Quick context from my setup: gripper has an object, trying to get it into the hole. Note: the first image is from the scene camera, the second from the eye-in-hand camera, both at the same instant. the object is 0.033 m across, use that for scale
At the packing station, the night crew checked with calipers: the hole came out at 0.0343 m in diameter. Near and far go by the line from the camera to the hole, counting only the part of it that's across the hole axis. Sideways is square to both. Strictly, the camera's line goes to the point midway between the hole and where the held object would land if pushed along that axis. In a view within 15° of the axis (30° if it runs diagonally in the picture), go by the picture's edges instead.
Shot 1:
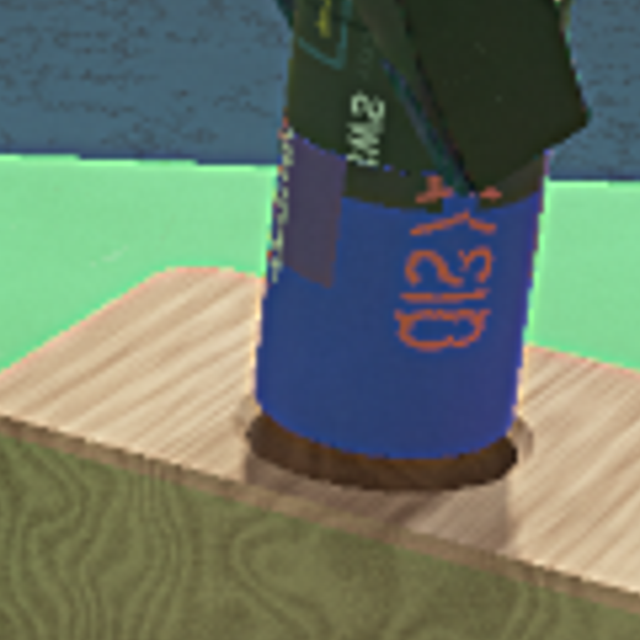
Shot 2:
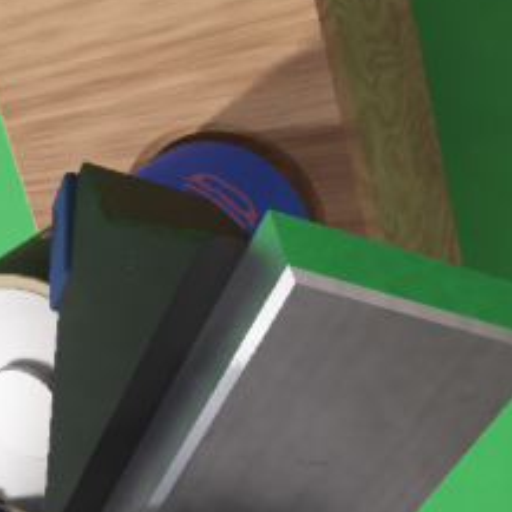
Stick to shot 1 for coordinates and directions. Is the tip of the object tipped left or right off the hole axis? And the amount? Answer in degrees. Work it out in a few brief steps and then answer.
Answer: Tip at [382, 402]
30 mm back along its center line: [408, 190]
If it were straight, that would be at [399, 185]
The difference has a component of 9.5 px right
At about 8.16 px/mm, that's 9.5 / 8.16 = 1.2 mm
Its back end leans asin(1.2 / 30) = 2° that way, so its tip points left
Answer: left, 2°
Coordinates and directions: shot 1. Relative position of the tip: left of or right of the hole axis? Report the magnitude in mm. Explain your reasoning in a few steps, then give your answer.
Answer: Tip at [382, 402], hole at [381, 430]
Gap along the axis ≈ 4.6 mm
Pushed straight in, it lands at [379, 434]
Its miss has a component of 2.2 px left
Scale that way ≈ 7.96 px/mm
Offset = 2.2 / 7.96 = 0.3 mm
Answer: left, 0.3 mm
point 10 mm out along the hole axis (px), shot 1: [387, 359]
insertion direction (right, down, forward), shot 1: [0.02, 0.93, 0.36]
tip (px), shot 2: [216, 234]
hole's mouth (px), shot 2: [218, 227]
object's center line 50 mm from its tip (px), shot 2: [75, 365]
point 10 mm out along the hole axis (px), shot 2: [197, 249]
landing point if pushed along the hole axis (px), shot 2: [225, 224]
